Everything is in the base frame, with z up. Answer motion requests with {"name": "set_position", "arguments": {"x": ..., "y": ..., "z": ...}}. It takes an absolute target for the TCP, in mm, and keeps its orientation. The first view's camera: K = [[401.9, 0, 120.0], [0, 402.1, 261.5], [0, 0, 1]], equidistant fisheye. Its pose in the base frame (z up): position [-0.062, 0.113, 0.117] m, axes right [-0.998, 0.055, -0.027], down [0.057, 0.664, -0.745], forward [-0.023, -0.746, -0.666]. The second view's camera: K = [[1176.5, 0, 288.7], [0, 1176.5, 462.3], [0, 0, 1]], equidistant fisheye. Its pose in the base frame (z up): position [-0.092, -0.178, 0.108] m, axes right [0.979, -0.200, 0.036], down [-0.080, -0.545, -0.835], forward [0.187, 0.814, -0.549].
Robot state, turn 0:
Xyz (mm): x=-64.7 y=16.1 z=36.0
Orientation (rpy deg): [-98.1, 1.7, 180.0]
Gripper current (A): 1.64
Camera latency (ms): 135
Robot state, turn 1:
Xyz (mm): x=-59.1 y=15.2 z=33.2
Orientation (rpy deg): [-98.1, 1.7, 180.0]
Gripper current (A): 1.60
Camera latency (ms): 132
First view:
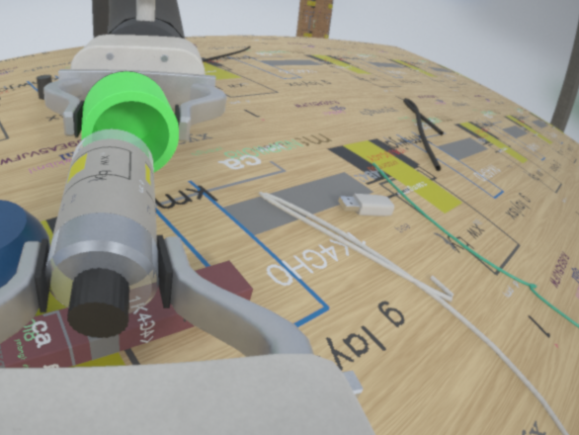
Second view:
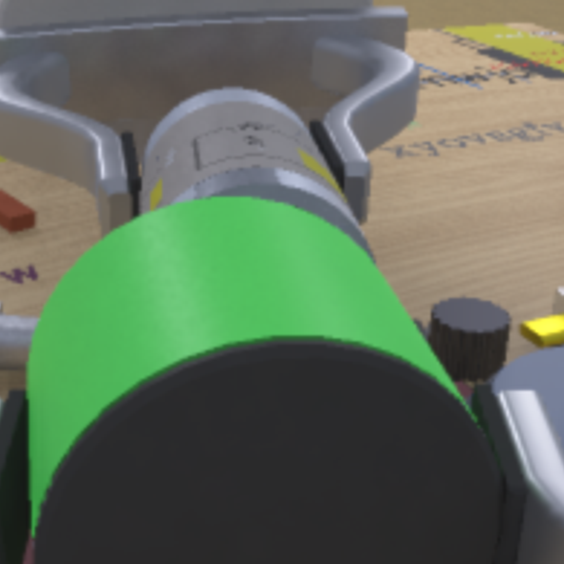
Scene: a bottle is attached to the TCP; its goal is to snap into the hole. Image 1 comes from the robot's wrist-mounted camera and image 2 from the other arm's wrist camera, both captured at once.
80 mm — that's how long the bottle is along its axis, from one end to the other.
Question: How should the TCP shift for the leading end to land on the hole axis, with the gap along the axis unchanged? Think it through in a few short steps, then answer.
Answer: Now at x=-59.1 y=15.2 z=33.2
Move by x=-9.1 y=0.0 z=1.7
x: -59.1 - 9.1 = -68.2
y: 15.2 + 0.0 = 15.2
z: 33.2 + 1.7 = 34.9
Final answer: {"name": "set_position", "arguments": {"x": -68.2, "y": 15.2, "z": 34.9}}

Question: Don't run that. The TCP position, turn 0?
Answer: x=-64.7 y=16.1 z=36.0
